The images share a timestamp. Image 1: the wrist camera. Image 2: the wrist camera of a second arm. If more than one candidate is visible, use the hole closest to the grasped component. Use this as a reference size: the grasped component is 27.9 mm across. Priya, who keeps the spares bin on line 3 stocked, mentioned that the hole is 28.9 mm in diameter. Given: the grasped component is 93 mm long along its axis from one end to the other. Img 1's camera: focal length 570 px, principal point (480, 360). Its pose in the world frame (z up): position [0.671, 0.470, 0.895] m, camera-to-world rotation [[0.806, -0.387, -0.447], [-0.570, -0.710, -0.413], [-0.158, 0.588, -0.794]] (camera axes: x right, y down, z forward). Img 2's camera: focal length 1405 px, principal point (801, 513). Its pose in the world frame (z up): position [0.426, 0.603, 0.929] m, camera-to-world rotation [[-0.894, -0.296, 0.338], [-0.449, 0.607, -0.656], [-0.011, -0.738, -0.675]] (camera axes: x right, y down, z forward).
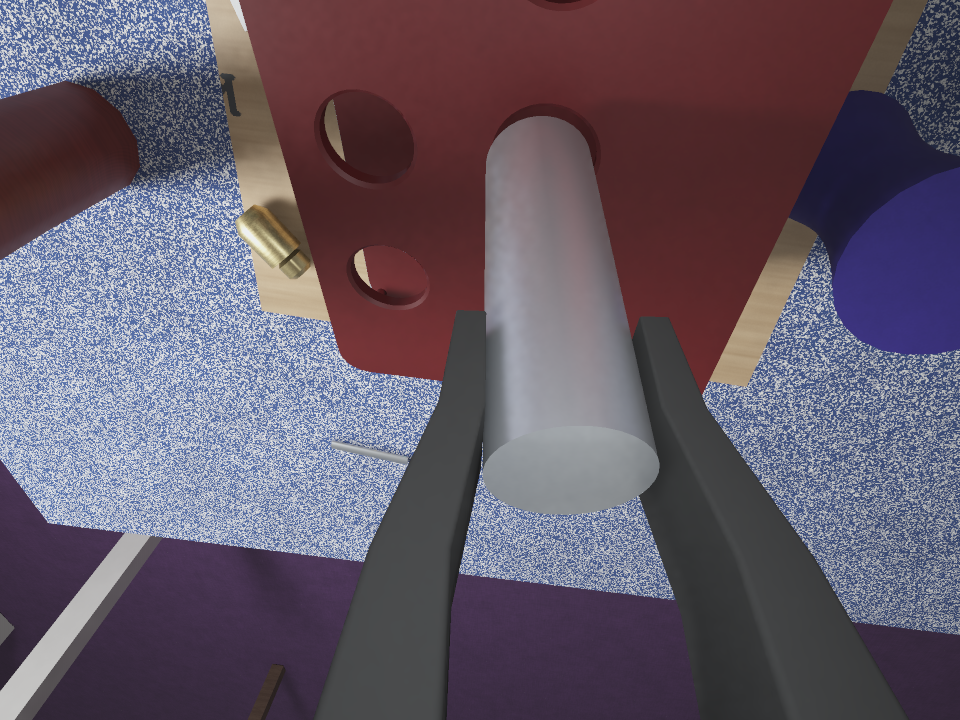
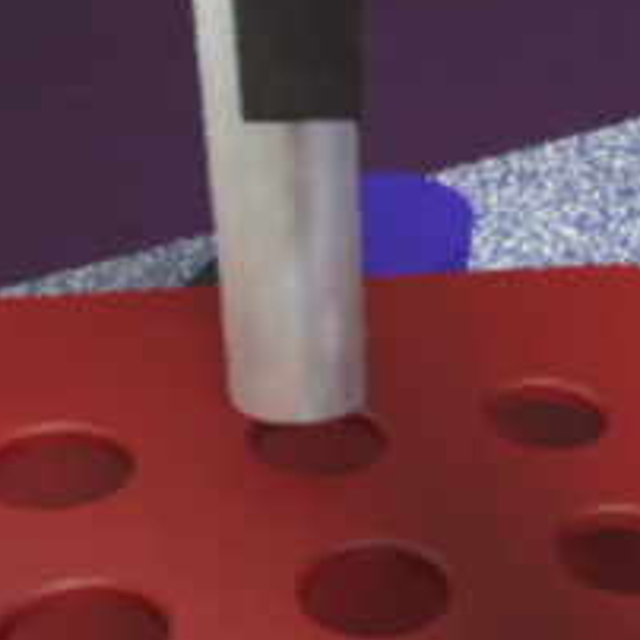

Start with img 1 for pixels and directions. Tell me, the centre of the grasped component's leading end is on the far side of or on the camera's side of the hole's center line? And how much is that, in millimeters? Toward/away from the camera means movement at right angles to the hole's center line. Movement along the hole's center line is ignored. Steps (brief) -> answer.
Img 1: tip at (538, 167), hole at (545, 157)
Img 2: tip at (299, 394), hole at (320, 436)
Let g be the gap along the axis, d the offset away from img 1's camera, and s the offset to the right in img 1
s ≈ -1.5 mm
In img 1 it looks 2.6 mm out along the axis: 0.5 g + 0.87 d + 0.01 s = 2.6
In img 2 it looks 9.3 mm out along the axis: 0.82 g + 0.07 d + 0.57 s = 9.3
Solving: g = 12.8 mm, d = -4.3 mm
Answer: 4.3 mm to the camera's side
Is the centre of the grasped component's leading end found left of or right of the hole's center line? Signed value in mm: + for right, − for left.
-1.5
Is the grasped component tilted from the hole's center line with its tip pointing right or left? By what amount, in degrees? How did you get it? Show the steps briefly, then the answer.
Tip at (538, 167)
50 mm back along its center line: (551, 294)
If it were straight, that would be at (515, 293)
The difference has a component of 35.5 px right
At about 4.79 px/mm, that's 35.5 / 4.79 = 7.4 mm
Its rear end leans asin(7.4 / 50) = 9° that way, so its tip points left
Answer: 9° left
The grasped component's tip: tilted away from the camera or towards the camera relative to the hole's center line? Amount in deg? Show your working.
Tip at (538, 167)
50 mm back along its center line: (551, 294)
If it were straight, that would be at (515, 293)
The difference has a component of 3.1 px towards the camera
At about 3.55 px/mm, that's 3.1 / 3.55 = 0.9 mm
Its rear end leans asin(0.9 / 50) = 1° that way, so its tip points away from the camera
Answer: 1° away
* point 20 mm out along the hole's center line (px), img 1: (538, 197)
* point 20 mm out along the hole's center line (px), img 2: (318, 361)
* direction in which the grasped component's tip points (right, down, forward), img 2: [-0.11, 0.87, 0.49]
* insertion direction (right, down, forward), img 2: [-0.19, 0.79, 0.59]
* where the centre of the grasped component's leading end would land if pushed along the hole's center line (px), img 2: (301, 441)
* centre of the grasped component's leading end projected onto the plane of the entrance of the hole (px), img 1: (542, 143)
